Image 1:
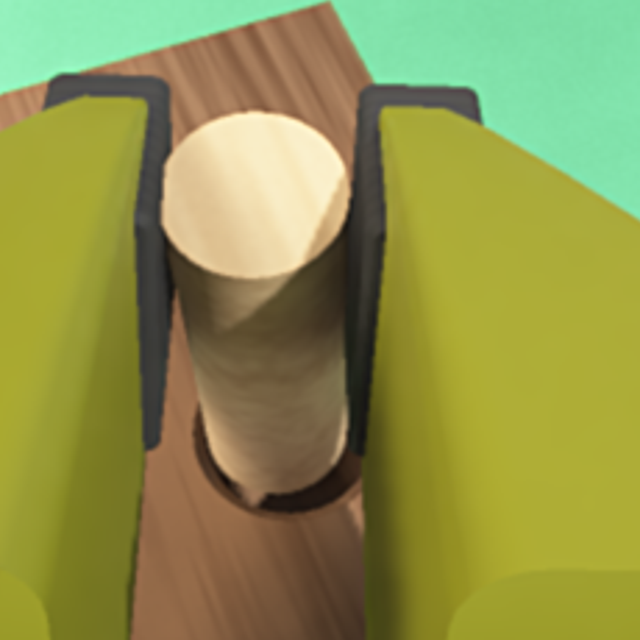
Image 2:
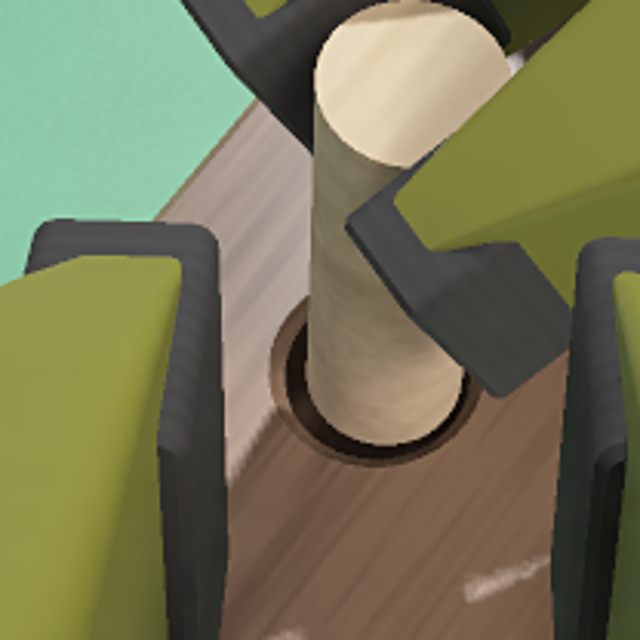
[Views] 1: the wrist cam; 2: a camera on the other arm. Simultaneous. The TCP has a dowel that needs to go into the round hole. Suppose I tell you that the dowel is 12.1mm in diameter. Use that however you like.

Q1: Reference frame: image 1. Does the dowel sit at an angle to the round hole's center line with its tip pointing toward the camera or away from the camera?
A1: Away

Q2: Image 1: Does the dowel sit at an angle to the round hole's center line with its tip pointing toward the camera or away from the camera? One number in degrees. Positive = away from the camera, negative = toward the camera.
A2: +5

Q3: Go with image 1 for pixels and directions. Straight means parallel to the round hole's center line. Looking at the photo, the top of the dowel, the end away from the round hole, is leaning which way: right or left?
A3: left

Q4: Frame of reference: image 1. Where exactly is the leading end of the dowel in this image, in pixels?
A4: [276, 427]

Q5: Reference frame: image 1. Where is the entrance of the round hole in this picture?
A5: [289, 431]

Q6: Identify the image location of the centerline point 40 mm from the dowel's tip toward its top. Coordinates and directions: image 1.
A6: [253, 195]

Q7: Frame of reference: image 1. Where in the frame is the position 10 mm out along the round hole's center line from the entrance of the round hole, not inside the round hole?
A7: [291, 376]

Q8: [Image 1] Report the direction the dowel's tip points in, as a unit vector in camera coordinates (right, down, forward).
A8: [0.01, 0.45, 0.89]

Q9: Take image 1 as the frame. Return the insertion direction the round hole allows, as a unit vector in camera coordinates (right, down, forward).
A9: [-0.03, 0.53, 0.85]

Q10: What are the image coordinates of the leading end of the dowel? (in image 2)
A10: [384, 374]

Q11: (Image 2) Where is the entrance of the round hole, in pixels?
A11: [376, 367]

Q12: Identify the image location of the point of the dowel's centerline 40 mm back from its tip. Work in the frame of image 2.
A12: [413, 85]

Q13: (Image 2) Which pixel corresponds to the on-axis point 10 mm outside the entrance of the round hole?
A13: [369, 308]

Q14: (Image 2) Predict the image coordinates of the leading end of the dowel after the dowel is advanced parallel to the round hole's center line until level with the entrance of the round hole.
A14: [384, 378]

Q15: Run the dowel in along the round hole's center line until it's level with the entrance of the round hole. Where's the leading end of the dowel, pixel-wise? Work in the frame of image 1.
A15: [276, 431]
